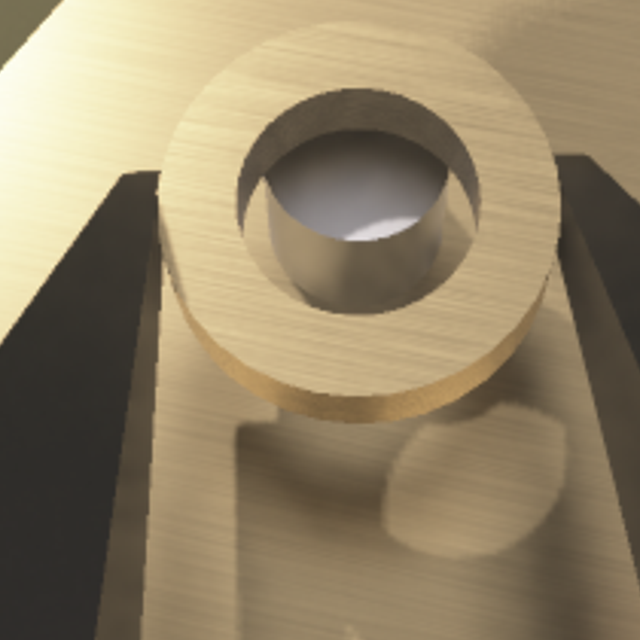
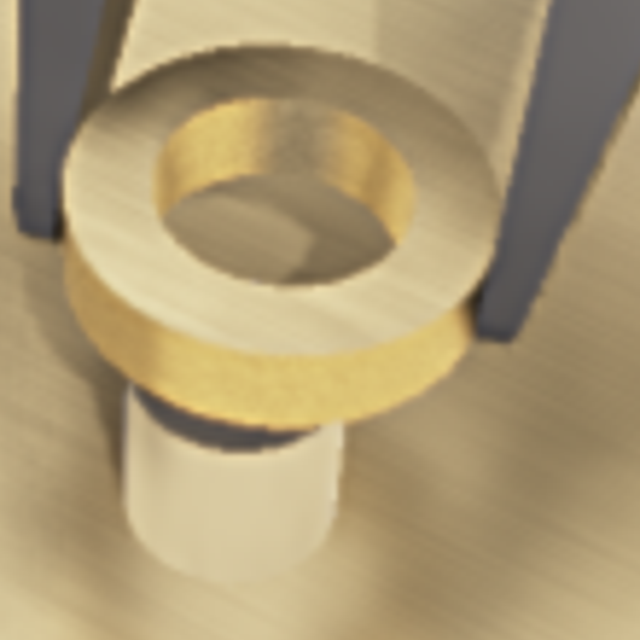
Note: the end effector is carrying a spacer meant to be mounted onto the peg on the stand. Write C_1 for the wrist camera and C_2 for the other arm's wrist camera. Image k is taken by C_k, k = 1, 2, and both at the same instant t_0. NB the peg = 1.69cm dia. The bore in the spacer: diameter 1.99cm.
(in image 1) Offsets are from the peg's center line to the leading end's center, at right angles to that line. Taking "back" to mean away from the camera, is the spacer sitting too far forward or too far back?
too far forward
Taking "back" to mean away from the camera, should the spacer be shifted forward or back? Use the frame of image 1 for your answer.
back
